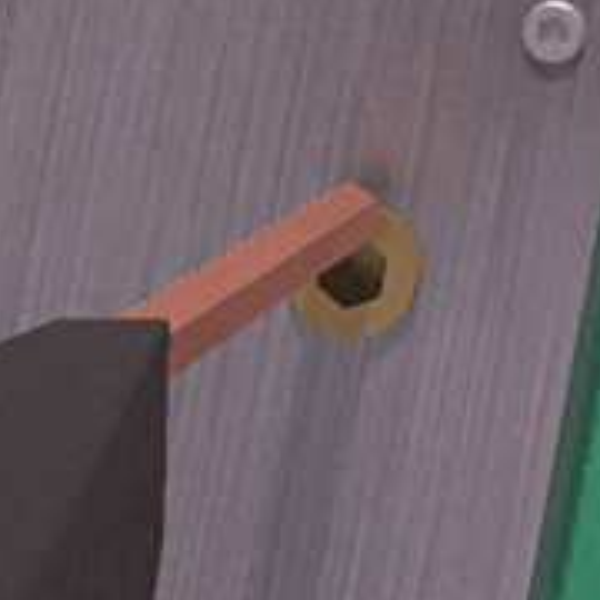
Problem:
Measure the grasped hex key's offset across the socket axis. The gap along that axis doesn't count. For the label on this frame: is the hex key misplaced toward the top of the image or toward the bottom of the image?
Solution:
Top

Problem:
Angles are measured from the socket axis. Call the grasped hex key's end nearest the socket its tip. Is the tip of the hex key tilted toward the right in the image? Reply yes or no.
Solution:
yes

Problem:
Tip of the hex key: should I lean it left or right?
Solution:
Left.

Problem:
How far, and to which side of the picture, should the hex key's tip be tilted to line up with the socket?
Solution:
5° to the left

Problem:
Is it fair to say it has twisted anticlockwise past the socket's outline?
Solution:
Yes

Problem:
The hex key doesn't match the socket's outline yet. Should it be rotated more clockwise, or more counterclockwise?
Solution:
It should be rotated more clockwise.

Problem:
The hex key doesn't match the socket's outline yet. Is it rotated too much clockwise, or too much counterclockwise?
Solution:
It's rotated too much counterclockwise.
